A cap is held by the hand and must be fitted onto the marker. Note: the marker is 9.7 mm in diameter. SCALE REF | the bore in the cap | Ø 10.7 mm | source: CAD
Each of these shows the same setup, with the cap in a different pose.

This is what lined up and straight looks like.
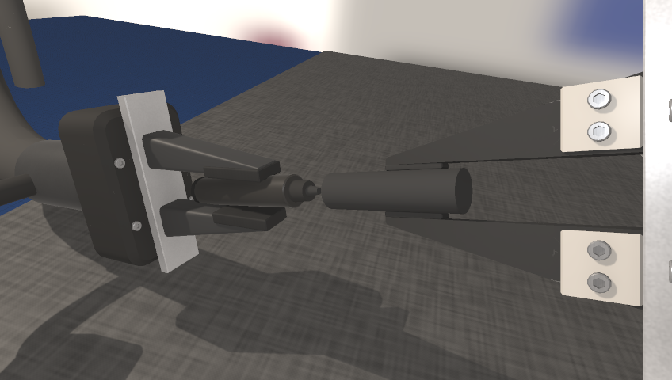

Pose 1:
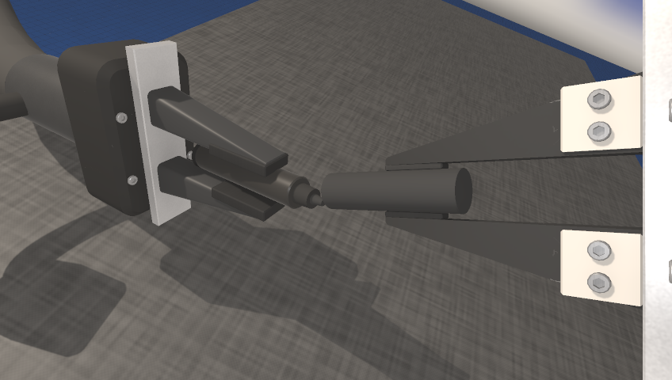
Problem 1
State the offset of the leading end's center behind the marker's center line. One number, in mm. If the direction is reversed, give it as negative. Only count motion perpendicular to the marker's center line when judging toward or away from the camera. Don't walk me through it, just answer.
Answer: -2.5
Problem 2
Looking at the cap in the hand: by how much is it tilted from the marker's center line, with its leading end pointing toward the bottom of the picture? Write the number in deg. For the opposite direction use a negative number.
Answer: 16
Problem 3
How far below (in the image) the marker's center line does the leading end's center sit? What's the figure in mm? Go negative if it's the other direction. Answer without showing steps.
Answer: -5.8
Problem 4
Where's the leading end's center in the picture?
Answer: (332, 190)
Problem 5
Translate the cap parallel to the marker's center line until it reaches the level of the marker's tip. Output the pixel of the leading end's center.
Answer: (325, 188)

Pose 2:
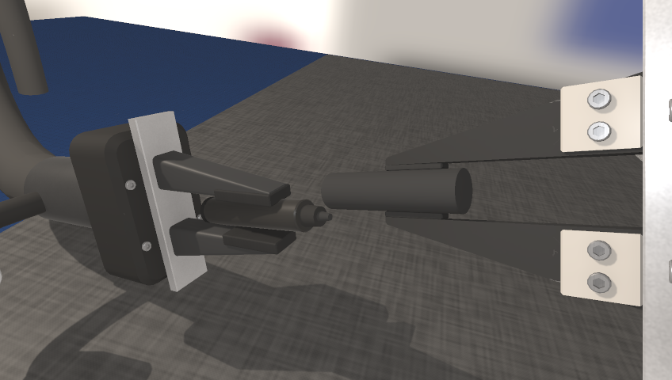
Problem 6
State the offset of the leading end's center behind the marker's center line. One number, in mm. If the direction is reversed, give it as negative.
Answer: -4.4
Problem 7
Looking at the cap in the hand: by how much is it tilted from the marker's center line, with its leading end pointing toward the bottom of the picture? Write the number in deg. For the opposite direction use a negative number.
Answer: 0
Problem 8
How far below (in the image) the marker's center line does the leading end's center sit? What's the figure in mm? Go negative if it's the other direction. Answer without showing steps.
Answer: -10.6
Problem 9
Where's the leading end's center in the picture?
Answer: (332, 190)
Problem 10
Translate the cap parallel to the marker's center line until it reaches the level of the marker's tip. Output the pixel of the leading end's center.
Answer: (324, 190)

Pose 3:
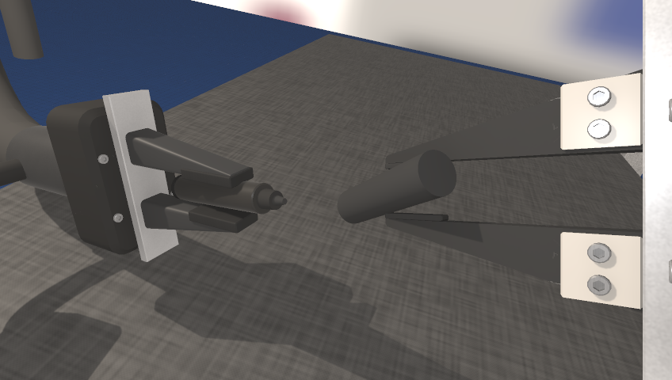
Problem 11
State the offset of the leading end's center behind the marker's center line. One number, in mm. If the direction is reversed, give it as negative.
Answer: 10.9
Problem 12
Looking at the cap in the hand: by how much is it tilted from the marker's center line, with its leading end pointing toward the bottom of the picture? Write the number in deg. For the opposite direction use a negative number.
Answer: 14
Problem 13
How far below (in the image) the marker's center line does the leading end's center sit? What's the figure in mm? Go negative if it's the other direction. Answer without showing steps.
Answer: -1.7
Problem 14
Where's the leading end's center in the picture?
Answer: (352, 206)
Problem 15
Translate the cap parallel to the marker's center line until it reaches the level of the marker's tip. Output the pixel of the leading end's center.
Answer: (302, 200)

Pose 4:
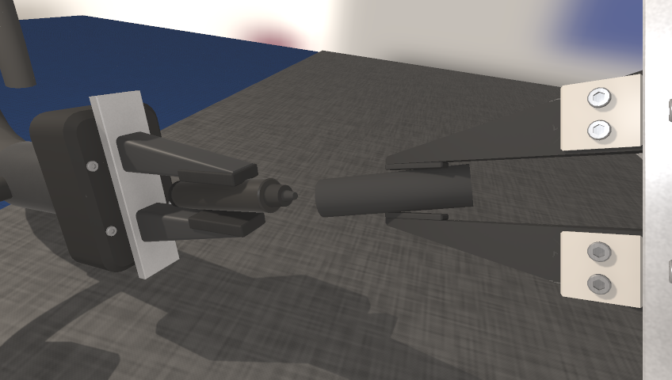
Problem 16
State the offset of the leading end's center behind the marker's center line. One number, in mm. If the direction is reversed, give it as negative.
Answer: 2.3
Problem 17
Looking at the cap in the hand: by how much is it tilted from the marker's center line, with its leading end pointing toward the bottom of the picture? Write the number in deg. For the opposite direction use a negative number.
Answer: 6
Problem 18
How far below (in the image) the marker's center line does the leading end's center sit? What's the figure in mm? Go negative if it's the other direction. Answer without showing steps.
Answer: 0.8
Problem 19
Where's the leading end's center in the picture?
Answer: (321, 198)
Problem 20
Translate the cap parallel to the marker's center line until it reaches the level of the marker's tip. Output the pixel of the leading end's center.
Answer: (299, 198)

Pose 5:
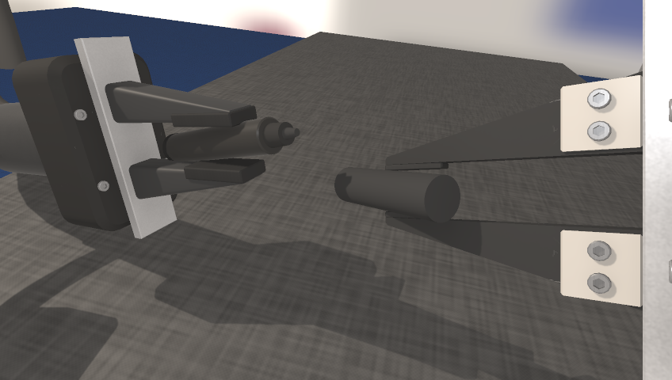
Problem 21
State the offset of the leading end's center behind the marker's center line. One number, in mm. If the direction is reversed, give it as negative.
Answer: 25.7
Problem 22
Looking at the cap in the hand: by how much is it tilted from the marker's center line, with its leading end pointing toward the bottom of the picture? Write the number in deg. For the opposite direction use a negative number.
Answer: -3
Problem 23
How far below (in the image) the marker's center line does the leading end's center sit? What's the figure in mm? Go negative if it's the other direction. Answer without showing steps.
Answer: 21.6
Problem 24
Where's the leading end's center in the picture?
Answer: (349, 184)
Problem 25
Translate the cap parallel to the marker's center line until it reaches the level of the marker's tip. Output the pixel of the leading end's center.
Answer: (344, 184)

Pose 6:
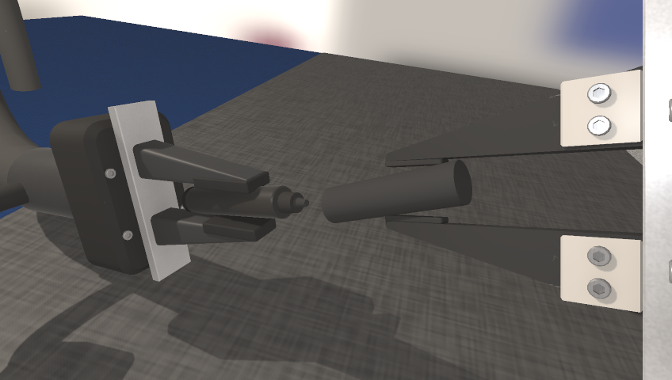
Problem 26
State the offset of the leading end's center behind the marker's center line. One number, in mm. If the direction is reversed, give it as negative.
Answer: 1.9
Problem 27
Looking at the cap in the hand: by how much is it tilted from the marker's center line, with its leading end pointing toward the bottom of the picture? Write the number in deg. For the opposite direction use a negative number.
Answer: 9
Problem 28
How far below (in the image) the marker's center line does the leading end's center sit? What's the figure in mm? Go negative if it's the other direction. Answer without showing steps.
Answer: 0.6
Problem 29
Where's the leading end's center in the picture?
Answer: (332, 205)
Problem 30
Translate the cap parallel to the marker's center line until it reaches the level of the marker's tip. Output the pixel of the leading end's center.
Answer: (309, 204)

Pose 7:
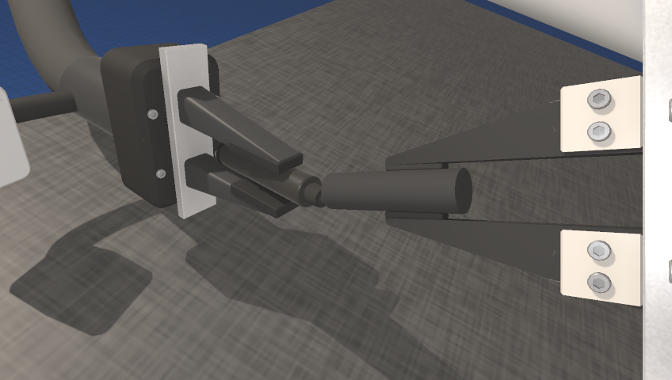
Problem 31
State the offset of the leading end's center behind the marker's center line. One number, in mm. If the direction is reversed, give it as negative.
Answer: -5.2
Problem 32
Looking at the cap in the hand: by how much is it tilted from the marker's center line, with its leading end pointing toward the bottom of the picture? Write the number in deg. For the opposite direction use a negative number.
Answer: 18
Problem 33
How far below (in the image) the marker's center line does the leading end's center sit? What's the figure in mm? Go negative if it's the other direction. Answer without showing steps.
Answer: -4.4
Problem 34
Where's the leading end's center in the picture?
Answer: (332, 190)
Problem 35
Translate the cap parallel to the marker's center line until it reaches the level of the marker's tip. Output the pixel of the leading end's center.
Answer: (328, 189)
